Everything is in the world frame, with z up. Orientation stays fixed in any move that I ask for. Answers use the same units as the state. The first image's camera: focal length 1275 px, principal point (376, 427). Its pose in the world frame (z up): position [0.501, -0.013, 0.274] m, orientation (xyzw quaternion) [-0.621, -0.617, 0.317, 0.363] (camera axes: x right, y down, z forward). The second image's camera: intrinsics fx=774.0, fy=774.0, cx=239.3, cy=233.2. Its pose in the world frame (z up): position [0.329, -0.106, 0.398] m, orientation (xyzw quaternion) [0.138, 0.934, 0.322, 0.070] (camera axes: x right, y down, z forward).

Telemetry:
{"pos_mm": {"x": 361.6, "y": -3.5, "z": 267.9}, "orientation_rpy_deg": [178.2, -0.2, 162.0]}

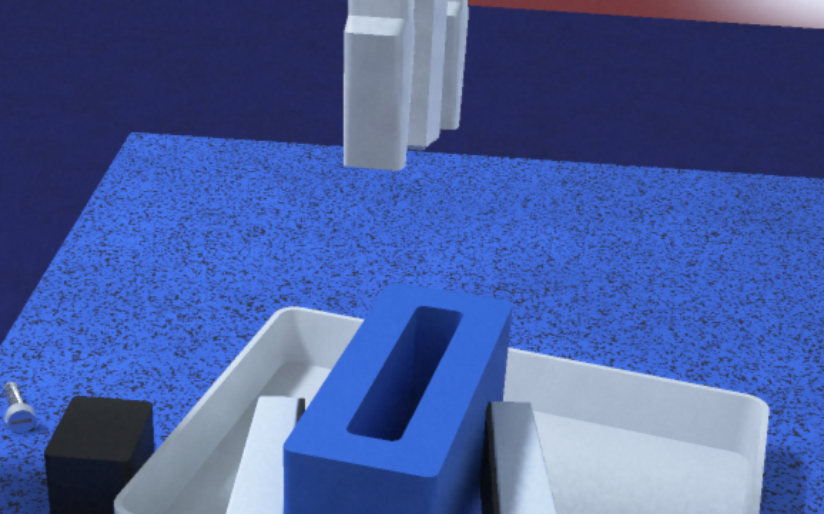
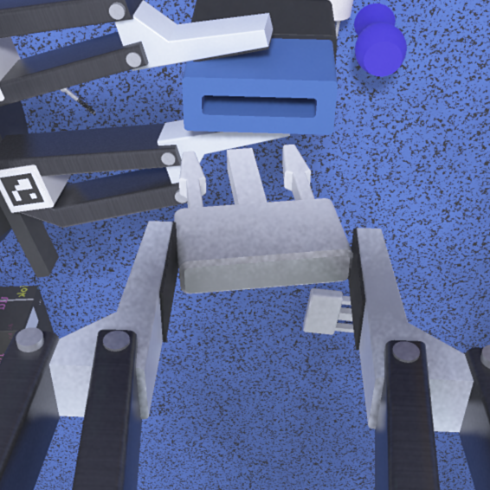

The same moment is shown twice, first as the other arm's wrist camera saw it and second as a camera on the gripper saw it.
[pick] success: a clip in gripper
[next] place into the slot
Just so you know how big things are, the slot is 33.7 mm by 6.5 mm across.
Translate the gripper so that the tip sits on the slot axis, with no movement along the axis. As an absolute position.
{"x": 357.6, "y": -1.5, "z": 267.9}
